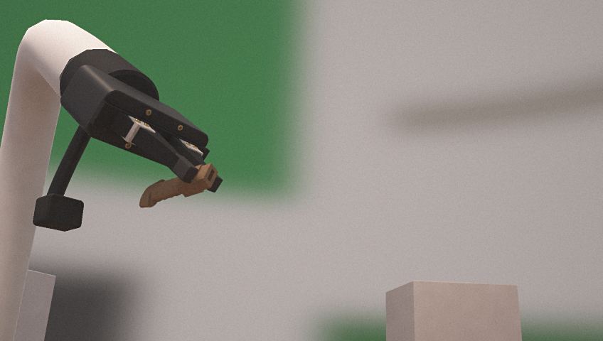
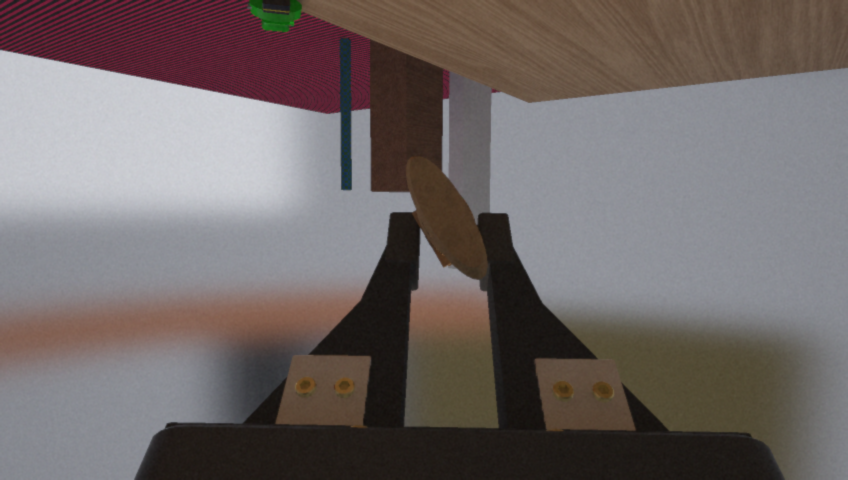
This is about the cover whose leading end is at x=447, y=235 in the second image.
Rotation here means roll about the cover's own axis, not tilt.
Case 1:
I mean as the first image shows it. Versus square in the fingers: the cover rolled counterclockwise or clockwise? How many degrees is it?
30° clockwise
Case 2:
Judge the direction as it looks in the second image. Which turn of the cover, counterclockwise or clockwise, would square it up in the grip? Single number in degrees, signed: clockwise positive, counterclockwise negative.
30
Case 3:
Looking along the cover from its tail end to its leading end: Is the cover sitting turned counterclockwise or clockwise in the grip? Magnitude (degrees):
30° counterclockwise
